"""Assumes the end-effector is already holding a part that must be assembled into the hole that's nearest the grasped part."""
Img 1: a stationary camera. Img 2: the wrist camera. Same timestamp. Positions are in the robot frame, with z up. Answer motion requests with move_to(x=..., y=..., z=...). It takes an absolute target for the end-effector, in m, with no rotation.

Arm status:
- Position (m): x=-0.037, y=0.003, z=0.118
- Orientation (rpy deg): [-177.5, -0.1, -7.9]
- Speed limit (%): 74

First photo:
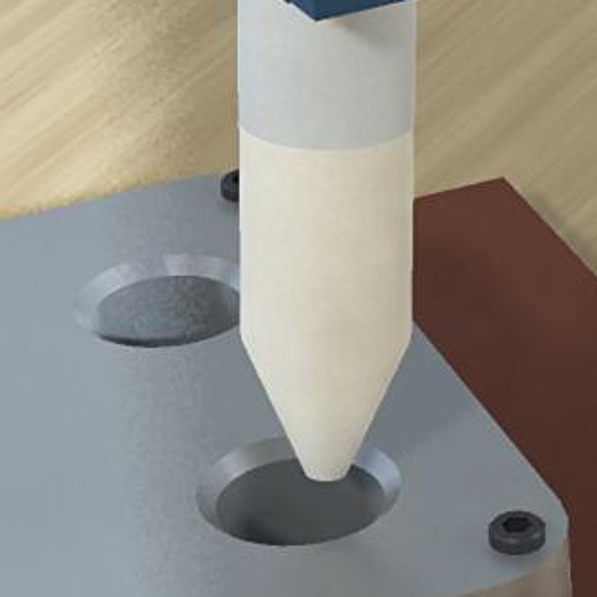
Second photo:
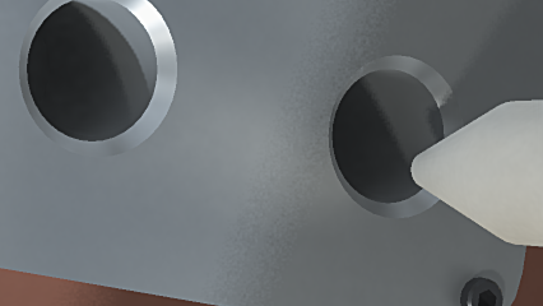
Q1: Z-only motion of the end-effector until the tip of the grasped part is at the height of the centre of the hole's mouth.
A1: move_to(x=-0.037, y=0.003, z=0.115)

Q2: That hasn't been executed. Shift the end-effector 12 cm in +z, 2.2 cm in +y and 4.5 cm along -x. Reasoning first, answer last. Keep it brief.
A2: Now at x=-0.037, y=0.003, z=0.118
Move by x=-0.045, y=0.022, z=0.120
x: -0.037 - 0.045 = -0.082
y: 0.003 + 0.022 = 0.025
z: 0.118 + 0.120 = 0.238
=> move_to(x=-0.082, y=0.025, z=0.238)
